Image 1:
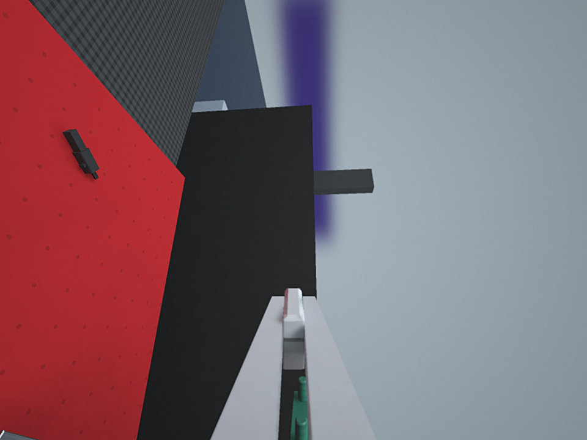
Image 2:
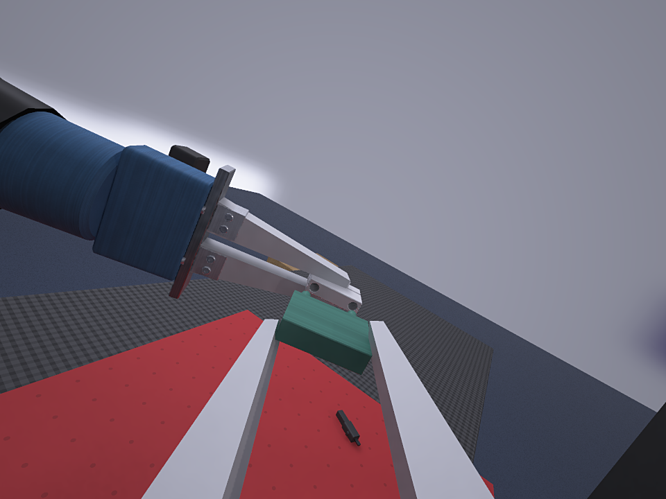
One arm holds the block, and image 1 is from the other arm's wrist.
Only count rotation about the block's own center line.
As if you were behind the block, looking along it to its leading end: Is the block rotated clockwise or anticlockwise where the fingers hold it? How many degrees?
Clockwise, 22 deg
